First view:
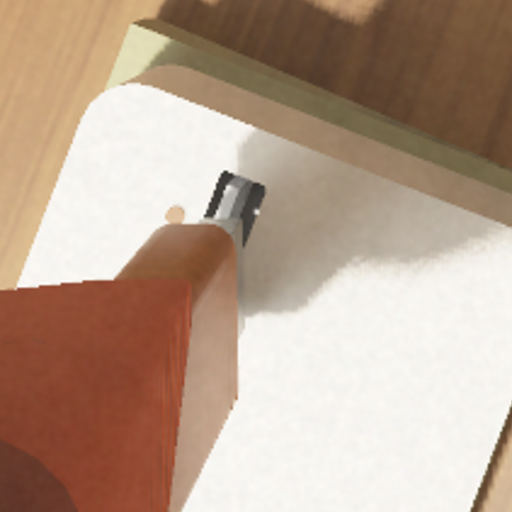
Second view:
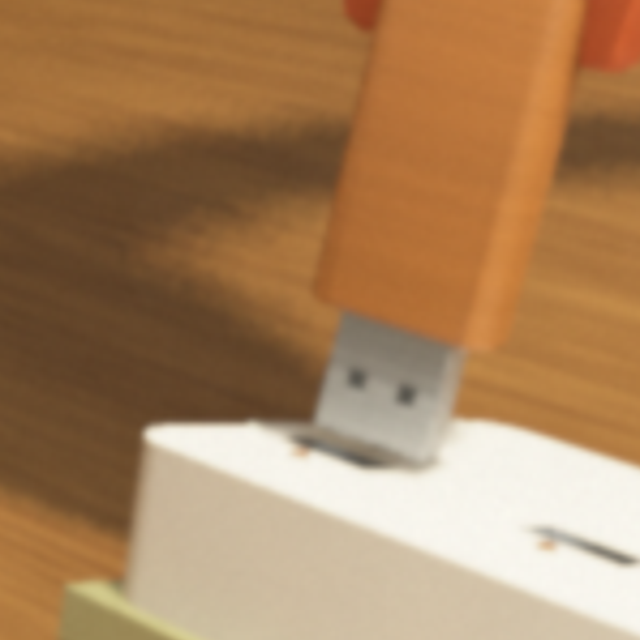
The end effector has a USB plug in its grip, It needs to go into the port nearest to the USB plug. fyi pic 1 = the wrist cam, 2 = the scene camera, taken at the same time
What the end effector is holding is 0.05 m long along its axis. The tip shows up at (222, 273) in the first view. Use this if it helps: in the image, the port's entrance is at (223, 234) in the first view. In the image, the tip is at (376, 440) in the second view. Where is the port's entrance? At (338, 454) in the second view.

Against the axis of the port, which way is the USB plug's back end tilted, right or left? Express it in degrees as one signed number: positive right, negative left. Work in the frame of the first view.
-1
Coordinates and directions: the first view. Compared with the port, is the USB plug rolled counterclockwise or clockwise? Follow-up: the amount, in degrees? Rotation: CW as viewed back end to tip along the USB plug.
counterclockwise, 21°
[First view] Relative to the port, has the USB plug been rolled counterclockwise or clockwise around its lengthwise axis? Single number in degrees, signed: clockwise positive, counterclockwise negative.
-21
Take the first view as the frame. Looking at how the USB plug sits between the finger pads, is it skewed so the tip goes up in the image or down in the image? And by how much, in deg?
up, 5°
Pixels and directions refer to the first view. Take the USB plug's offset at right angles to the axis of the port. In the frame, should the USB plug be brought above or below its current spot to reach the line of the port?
Above
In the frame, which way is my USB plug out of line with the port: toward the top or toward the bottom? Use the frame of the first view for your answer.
bottom
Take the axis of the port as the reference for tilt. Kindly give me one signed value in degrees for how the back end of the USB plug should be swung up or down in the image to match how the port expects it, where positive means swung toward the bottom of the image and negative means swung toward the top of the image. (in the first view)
-5°
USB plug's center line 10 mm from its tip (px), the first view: (199, 310)
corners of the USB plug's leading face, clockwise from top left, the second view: (313, 424), (332, 419), (440, 456), (422, 463)
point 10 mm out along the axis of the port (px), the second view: (355, 354)
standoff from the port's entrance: 2.2 mm
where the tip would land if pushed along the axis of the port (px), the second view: (372, 462)
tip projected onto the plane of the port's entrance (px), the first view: (226, 268)
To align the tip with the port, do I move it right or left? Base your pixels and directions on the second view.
left
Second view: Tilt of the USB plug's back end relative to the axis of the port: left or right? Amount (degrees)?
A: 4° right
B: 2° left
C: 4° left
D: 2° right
A
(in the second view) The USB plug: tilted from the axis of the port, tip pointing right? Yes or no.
no
